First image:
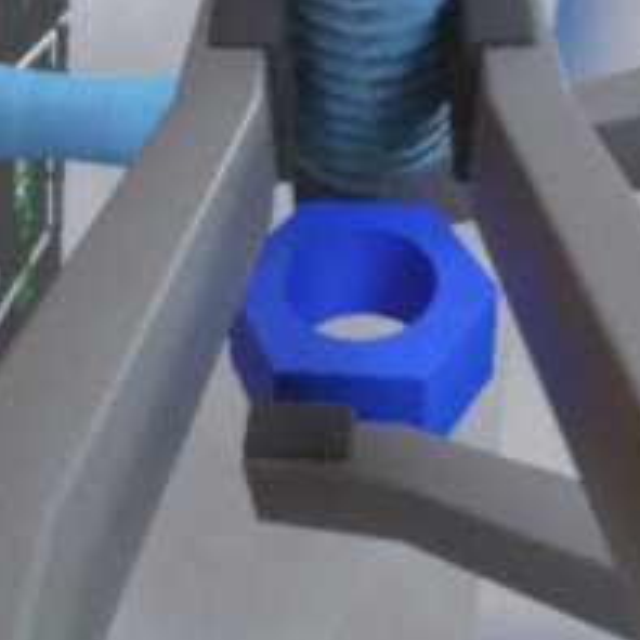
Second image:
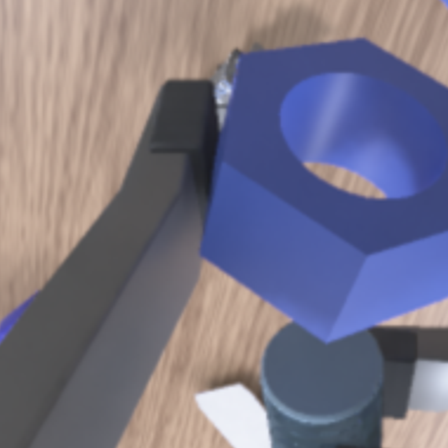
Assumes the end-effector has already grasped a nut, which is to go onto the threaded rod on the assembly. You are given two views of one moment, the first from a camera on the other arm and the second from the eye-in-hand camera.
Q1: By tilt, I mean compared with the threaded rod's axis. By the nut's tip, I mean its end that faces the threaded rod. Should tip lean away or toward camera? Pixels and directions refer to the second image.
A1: toward
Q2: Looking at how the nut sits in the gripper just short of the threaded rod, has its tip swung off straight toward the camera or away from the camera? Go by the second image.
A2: Its tip has swung 2.6° away from the camera.
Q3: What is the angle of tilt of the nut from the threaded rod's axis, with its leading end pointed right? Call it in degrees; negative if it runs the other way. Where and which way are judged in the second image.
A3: -16.5
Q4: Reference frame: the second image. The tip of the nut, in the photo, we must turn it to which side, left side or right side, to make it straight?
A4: right
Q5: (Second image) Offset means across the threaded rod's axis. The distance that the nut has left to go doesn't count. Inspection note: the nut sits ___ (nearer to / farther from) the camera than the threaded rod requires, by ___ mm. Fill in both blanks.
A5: Farther from, 1 mm
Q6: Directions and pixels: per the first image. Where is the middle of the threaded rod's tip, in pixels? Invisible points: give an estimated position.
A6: (369, 123)
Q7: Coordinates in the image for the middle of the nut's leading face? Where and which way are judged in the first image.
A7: (360, 279)
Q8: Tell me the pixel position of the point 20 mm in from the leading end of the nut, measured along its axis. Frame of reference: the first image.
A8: (361, 368)
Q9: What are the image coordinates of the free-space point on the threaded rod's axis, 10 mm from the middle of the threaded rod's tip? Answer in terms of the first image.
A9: (370, 165)
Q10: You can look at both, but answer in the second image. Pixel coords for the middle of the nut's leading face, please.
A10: (328, 220)
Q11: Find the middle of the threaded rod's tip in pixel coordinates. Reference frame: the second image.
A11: (321, 362)
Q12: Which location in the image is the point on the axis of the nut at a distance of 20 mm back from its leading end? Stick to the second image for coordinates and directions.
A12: (364, 133)
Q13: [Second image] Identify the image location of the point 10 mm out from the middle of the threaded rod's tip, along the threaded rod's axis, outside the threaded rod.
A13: (319, 331)
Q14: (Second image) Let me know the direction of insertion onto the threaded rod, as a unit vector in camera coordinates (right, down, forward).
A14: [0.01, 0.75, 0.66]
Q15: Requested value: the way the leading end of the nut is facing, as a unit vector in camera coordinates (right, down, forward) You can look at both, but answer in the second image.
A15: [-0.28, 0.71, 0.65]
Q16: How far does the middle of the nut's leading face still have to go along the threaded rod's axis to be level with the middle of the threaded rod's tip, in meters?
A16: 0.038 m
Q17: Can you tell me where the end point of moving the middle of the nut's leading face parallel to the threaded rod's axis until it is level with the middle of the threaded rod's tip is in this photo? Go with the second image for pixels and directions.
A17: (335, 355)
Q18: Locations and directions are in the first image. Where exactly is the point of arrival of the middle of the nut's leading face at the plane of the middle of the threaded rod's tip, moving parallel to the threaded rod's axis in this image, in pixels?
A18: (357, 138)
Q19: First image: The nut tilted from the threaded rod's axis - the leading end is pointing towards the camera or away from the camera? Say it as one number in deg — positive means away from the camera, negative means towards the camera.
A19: +16.7
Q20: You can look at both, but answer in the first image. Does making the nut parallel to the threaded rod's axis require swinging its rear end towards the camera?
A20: No
